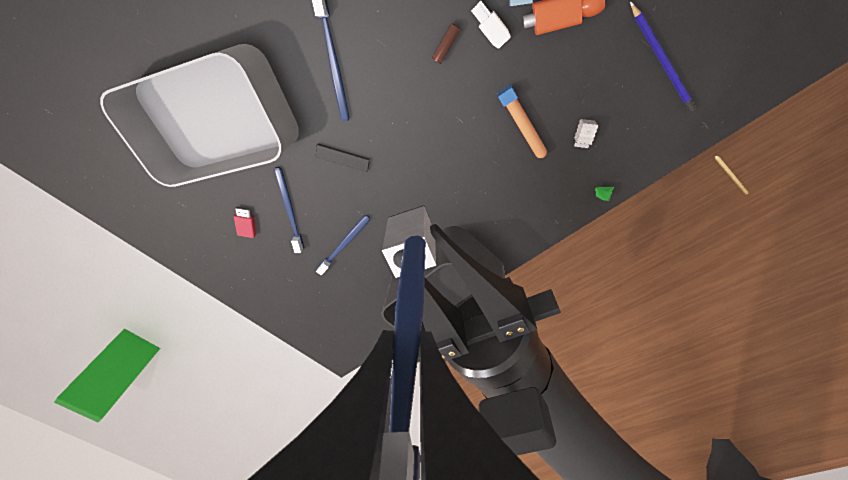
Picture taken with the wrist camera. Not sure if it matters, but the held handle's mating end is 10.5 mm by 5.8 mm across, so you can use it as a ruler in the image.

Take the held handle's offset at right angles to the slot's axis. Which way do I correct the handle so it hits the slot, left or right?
left

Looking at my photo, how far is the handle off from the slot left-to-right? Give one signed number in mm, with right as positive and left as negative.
+2 mm

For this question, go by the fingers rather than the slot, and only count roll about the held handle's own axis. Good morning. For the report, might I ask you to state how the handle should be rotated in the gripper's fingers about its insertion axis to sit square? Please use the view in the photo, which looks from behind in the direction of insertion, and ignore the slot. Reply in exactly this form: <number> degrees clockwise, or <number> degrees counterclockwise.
9 degrees clockwise

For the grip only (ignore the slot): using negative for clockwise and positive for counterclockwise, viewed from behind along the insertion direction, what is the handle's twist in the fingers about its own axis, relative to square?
9°

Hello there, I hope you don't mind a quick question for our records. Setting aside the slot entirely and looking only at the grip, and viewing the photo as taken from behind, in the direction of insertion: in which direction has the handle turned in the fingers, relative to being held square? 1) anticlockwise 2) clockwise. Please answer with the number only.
1

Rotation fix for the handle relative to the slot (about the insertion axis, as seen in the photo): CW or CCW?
CCW

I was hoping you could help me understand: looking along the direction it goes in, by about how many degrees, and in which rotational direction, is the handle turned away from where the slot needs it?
14° clockwise

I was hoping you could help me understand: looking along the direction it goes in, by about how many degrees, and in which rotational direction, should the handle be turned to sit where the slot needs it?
14° counterclockwise

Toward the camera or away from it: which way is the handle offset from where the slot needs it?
Toward

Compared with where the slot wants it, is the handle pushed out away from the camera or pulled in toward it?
Pulled in
